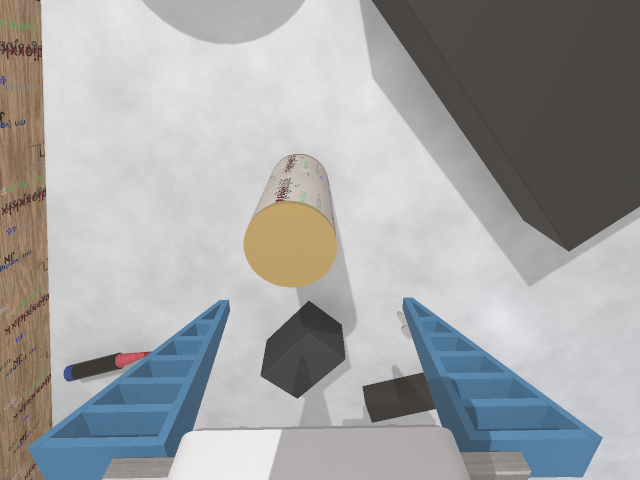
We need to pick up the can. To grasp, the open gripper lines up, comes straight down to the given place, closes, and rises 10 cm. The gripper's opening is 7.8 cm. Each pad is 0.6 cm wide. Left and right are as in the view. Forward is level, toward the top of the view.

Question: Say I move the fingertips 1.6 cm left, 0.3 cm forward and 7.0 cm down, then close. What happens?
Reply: It's held firmly, and lifts cleanly.

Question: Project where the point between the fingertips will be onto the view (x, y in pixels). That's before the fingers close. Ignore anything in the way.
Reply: (289, 234)
